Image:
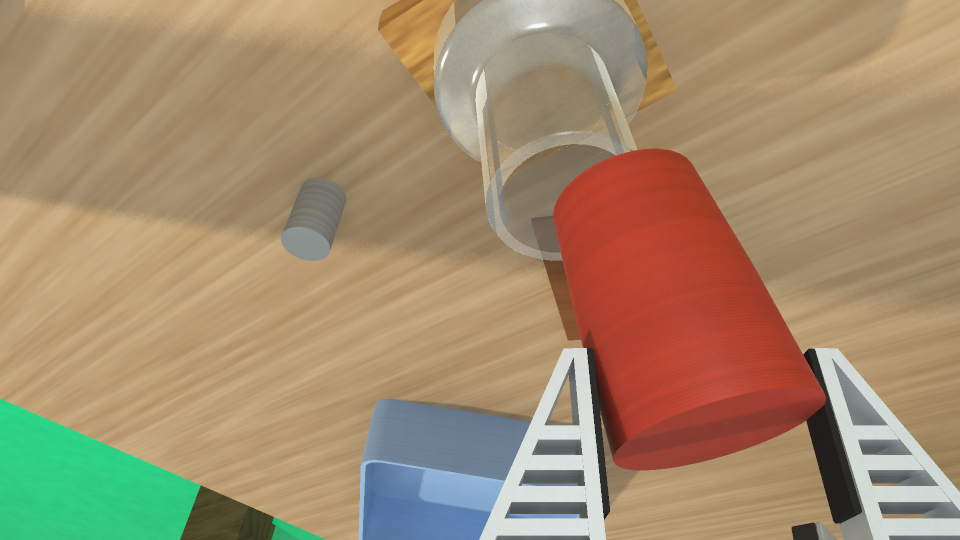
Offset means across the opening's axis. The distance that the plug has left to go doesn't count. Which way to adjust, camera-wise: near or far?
Far.

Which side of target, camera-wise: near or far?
Near.

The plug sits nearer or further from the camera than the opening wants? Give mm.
Nearer, 14.8 mm.

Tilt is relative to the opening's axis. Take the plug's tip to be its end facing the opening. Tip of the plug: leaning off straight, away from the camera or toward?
Toward

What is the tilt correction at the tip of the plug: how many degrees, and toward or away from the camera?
15° away from the camera

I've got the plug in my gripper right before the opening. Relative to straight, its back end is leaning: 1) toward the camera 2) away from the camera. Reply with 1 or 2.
2

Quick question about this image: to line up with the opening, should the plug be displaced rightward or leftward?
It should be displaced leftward.

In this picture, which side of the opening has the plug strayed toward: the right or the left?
It has strayed toward the right.

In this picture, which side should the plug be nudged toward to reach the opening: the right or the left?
It should be nudged toward the left.

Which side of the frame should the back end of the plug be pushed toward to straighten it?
Left
